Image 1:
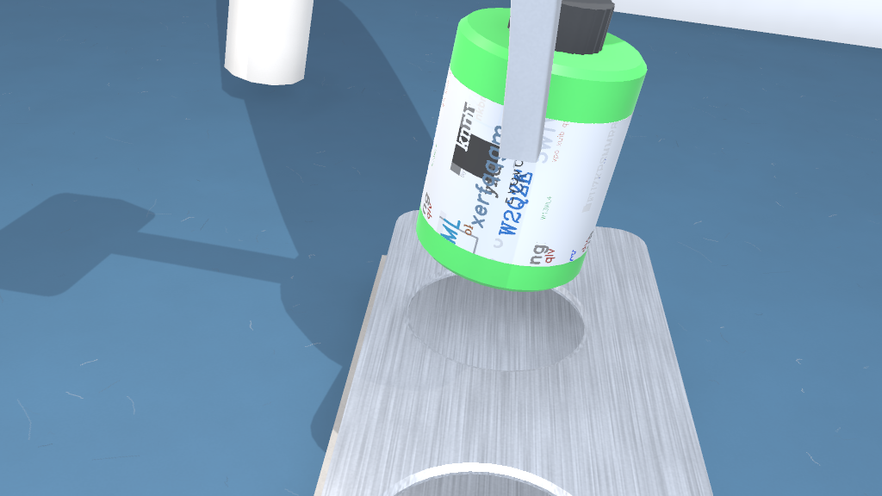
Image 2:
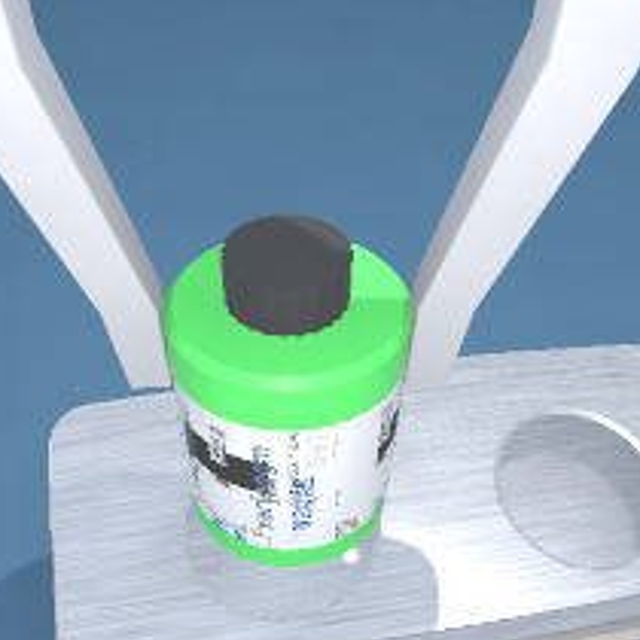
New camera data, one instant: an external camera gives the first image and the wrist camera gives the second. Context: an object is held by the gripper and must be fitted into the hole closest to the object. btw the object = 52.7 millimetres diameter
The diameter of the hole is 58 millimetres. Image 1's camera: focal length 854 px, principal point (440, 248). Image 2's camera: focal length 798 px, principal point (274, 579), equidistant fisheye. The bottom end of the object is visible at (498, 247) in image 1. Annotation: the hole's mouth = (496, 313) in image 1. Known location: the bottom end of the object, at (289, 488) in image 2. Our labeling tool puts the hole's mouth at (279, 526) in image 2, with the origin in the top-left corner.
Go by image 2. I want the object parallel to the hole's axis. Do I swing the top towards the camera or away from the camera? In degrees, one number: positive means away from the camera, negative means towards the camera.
-7
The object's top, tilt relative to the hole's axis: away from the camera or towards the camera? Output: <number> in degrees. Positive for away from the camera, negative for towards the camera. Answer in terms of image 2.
+7
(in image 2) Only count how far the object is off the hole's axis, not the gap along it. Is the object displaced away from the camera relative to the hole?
No
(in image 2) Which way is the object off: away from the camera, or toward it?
toward
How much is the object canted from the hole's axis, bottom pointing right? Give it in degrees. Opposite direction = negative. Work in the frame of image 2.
+1
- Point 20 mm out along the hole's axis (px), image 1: (502, 261)
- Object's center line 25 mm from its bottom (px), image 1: (517, 175)
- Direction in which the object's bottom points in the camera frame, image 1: [-0.20, 0.85, 0.50]
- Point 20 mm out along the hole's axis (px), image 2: (279, 494)
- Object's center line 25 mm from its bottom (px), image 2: (288, 428)
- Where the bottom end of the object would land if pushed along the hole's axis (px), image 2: (288, 531)
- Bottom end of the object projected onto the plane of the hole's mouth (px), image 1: (489, 316)
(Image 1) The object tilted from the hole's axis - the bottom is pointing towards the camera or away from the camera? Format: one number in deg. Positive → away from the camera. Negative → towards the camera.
0
